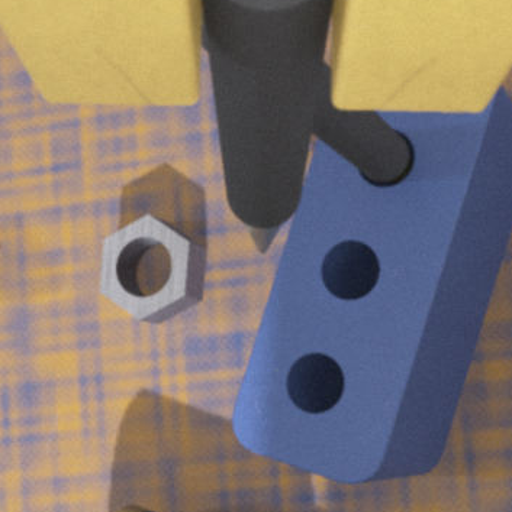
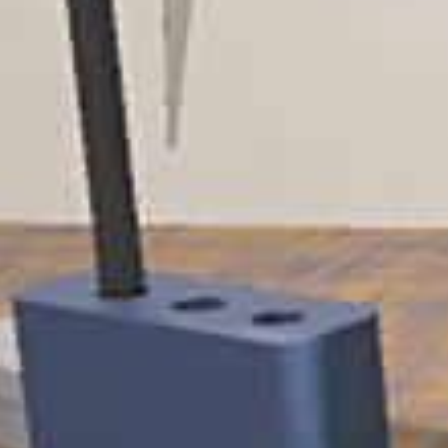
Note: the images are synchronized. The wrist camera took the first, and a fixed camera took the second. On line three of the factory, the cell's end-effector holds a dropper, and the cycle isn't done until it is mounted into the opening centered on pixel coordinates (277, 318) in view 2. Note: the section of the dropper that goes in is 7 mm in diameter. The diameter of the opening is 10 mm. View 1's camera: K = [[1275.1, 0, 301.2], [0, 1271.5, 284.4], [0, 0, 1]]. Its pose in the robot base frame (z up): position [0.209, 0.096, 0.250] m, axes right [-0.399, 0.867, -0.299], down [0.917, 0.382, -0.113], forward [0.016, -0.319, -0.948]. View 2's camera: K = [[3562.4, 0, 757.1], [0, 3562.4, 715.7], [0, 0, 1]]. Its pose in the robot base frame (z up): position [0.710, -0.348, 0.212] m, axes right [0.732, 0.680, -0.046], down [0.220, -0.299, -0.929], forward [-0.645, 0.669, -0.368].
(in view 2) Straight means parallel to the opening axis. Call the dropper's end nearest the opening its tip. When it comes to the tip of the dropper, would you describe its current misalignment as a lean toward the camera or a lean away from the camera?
Toward

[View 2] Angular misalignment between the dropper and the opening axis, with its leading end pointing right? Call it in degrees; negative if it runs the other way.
-8

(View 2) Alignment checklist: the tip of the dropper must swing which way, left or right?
right

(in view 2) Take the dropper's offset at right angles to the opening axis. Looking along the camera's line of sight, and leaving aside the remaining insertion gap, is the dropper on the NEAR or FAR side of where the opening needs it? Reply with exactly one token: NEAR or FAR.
FAR

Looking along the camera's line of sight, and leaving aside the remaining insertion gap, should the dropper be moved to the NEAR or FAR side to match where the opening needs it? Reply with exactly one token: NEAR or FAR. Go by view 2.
NEAR

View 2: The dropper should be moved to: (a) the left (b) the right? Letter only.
b

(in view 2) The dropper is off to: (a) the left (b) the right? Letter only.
a

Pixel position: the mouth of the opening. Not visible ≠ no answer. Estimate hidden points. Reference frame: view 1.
(315, 383)

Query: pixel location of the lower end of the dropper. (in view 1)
(262, 249)

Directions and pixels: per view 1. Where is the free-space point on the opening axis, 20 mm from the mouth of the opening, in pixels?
(276, 377)

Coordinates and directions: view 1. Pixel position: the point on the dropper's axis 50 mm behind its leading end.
(264, 174)

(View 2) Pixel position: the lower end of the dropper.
(171, 149)

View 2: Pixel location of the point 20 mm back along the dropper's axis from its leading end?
(175, 34)

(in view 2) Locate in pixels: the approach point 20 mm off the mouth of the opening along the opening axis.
(267, 207)

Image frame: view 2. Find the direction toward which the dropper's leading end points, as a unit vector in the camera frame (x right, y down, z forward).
[-0.05, 1.00, 0.05]

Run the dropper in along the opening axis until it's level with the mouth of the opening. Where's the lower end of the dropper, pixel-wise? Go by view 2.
(188, 312)

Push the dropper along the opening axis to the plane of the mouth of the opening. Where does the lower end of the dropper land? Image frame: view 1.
(321, 273)

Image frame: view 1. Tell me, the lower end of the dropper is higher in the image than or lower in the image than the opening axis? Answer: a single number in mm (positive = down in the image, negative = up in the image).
-17.6

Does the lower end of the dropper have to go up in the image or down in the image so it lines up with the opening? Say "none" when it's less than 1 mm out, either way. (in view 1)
Down
